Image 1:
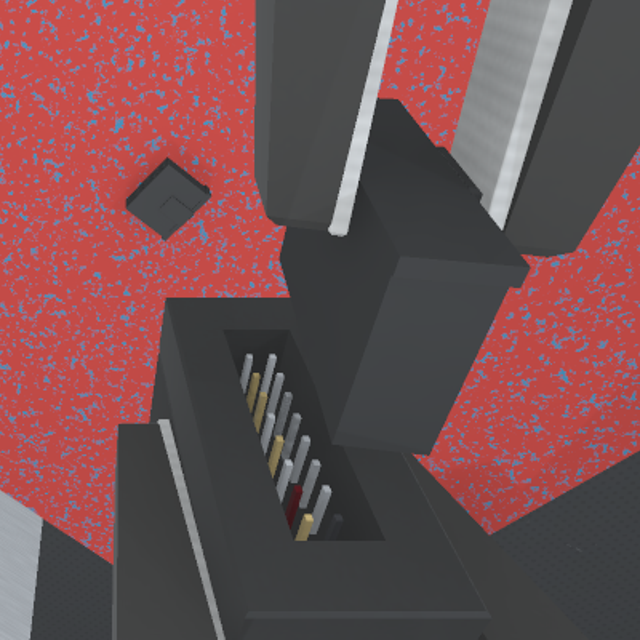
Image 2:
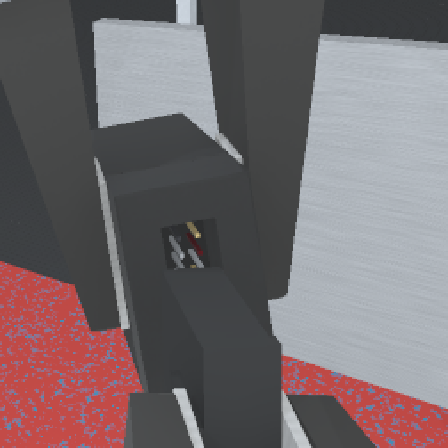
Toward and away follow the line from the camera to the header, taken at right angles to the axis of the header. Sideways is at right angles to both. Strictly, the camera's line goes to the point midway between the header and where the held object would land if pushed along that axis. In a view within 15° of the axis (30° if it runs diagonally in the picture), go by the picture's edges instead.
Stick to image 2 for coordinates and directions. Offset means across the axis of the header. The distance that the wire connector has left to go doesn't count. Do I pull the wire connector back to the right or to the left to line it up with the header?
right
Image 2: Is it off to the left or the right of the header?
left
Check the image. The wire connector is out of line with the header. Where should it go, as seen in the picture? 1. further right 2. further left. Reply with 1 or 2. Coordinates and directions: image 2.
1
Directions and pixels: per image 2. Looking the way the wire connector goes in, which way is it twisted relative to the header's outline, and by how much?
Clockwise, 8.0°
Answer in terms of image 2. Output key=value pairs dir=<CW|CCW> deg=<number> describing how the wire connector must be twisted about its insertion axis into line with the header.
dir=CCW deg=8.0
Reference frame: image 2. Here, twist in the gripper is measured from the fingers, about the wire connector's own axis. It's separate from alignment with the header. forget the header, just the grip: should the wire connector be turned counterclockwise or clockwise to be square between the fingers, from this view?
clockwise
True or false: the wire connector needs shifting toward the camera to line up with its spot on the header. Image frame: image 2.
True
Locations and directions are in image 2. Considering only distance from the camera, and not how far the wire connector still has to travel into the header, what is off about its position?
It is too far from the camera
